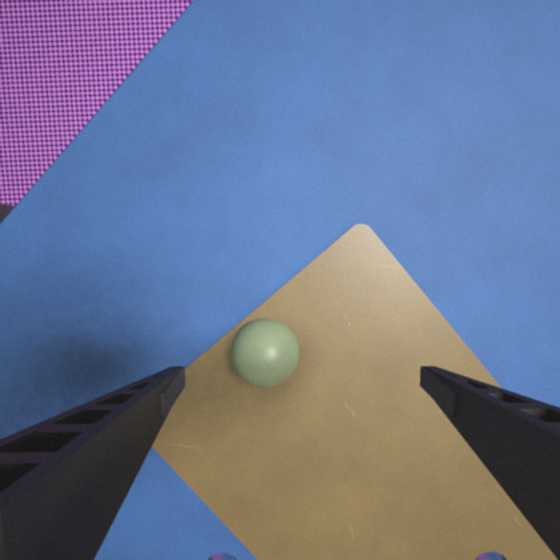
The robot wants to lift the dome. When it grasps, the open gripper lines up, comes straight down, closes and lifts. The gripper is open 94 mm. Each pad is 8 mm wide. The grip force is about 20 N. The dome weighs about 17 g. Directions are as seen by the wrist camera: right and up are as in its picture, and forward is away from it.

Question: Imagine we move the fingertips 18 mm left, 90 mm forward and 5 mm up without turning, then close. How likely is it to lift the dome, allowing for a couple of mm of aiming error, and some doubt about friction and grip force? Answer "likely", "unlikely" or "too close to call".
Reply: unlikely

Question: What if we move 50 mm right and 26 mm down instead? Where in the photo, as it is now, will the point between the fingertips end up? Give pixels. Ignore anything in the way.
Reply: (427, 441)

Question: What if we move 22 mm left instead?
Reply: (249, 376)
